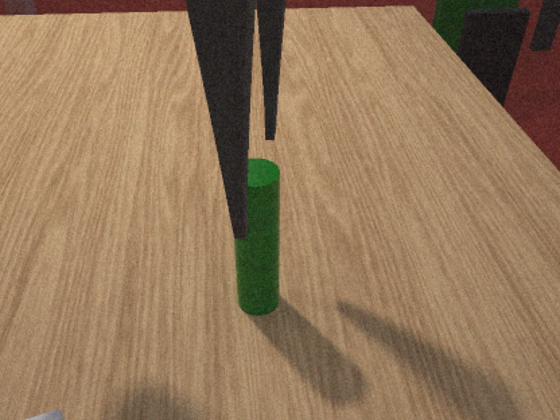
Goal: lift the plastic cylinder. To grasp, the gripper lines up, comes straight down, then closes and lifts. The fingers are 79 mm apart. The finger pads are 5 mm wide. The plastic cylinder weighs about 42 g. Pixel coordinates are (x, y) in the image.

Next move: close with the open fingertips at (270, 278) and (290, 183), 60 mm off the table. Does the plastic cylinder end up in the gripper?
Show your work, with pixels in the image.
Way in: clear.
The fingers overlap it by 34 mm from their tips.
They meet a corner or a slope.
That's too steep for friction to hold.
Answer: No.
